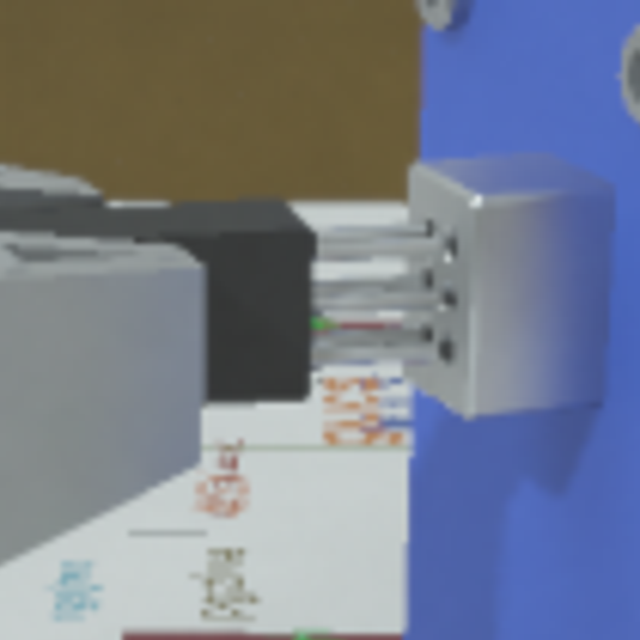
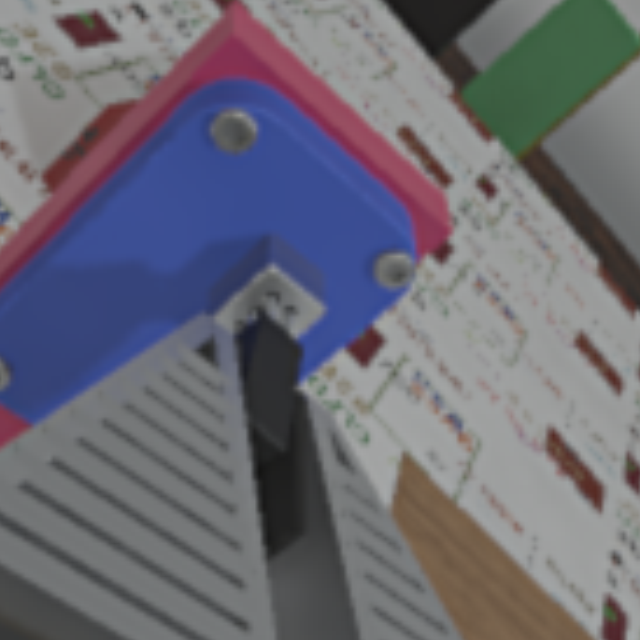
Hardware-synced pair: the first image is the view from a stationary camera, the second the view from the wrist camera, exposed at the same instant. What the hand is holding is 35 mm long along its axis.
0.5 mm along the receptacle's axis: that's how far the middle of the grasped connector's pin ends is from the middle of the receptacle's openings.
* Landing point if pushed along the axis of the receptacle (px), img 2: (264, 319)
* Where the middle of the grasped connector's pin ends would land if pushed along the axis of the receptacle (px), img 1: (436, 290)
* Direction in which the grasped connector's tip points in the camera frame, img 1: [0.98, -0.10, 0.19]
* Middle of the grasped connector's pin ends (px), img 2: (264, 321)

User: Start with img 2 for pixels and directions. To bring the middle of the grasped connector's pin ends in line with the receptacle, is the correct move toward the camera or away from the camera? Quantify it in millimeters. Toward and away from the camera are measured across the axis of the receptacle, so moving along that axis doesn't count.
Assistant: 0.1 mm away
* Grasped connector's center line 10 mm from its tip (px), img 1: (285, 299)
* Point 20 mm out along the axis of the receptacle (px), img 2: (262, 403)

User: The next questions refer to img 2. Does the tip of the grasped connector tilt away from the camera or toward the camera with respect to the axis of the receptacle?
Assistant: Away

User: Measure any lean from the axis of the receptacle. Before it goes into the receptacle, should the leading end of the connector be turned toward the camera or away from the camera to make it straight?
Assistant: toward
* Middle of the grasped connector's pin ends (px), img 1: (429, 291)
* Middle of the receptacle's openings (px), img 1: (437, 291)

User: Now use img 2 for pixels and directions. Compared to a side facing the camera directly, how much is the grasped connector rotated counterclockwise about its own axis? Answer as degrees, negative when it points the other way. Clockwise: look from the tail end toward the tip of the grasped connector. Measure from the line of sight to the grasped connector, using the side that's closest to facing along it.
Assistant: -32
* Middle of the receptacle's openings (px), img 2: (265, 320)

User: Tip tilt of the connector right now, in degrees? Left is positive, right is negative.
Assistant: -6°
